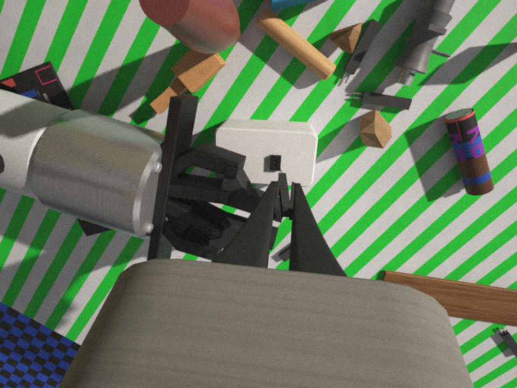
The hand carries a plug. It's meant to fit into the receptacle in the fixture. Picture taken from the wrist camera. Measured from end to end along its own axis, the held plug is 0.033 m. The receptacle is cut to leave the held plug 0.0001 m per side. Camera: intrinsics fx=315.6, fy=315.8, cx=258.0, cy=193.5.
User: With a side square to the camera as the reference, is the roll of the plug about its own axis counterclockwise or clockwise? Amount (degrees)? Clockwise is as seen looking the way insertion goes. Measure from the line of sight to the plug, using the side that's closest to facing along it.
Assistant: Unclear from this view: probably between 14° clockwise and 22° counterclockwise. A closer look or another angle would help.
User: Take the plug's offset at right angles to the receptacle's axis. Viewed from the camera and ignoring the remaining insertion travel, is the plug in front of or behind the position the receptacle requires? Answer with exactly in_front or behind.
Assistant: behind
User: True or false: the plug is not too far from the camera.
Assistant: False
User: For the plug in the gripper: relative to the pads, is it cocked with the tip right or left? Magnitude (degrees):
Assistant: 7° left
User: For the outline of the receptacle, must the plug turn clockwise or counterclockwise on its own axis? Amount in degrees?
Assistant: Unclear from this view: somewhere between 8° clockwise and 29° counterclockwise. I'd look again from closer, or from another side.
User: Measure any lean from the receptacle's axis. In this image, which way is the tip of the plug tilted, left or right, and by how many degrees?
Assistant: Left, 4 degrees
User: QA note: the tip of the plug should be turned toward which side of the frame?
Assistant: Right
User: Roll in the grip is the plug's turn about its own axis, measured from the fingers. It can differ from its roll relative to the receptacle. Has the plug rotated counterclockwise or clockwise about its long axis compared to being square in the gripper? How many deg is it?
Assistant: Hard to tell from this view: somewhere between 24° clockwise and 13° counterclockwise. A closer look or another angle would help.
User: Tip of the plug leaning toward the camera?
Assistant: Yes
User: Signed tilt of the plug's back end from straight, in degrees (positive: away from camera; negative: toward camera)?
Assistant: +11°
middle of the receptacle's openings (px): [275, 163]
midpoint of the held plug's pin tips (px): [281, 172]
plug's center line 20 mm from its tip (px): [283, 194]
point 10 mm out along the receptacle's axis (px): [275, 169]
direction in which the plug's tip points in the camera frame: [0.00, -0.55, 0.83]
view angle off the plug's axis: 30°
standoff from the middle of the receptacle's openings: 10.3 mm
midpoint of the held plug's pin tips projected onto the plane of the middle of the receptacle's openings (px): [281, 165]
